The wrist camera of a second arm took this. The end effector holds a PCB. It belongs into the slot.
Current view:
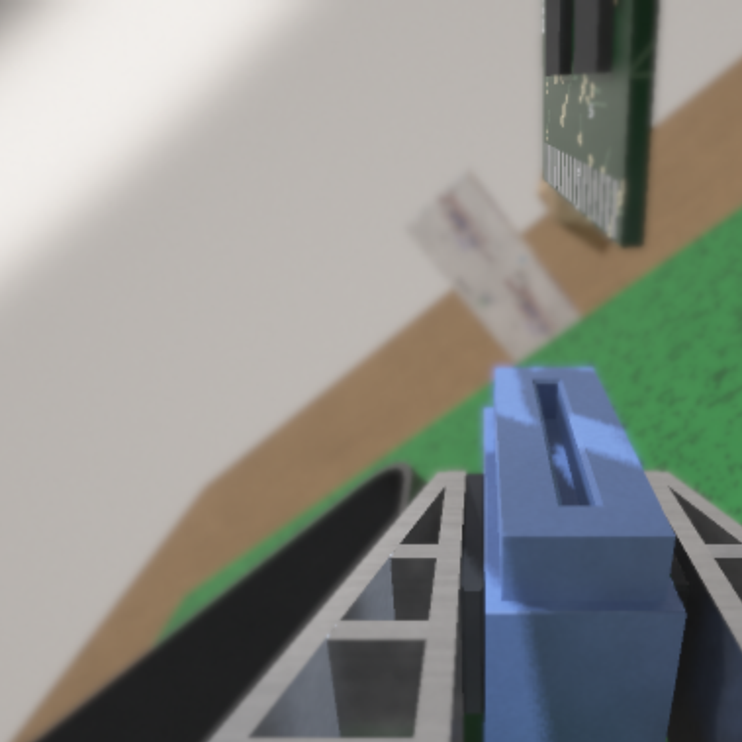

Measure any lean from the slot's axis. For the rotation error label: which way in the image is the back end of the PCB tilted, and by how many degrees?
Left, 2°
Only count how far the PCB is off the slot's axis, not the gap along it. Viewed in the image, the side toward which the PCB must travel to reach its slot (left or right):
Left
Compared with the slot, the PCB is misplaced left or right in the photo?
Right
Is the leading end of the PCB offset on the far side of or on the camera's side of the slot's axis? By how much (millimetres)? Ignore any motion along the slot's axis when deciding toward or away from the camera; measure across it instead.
11 mm to the camera's side
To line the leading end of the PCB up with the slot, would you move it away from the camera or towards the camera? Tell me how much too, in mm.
11 mm away
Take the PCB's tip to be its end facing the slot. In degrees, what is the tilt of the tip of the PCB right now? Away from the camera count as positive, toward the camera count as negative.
+4°
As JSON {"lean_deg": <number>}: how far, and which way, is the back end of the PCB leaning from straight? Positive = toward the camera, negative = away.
{"lean_deg": 4}
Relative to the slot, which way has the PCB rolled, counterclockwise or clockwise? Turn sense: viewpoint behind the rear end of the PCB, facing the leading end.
counterclockwise
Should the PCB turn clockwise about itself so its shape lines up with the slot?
yes
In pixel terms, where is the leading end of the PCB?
[580, 206]
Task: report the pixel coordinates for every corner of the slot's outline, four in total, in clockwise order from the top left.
[535, 379], [558, 379], [597, 503], [563, 503]
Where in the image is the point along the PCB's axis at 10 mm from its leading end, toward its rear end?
[583, 73]
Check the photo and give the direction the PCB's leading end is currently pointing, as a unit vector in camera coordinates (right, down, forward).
[0.05, 0.87, 0.50]
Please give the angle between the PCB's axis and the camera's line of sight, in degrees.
81
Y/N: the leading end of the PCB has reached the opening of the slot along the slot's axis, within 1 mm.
no
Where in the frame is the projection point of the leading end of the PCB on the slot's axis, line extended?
[573, 196]
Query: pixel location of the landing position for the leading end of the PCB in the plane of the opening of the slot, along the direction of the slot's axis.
[564, 471]
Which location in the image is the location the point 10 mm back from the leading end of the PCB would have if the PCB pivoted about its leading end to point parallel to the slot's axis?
[588, 74]
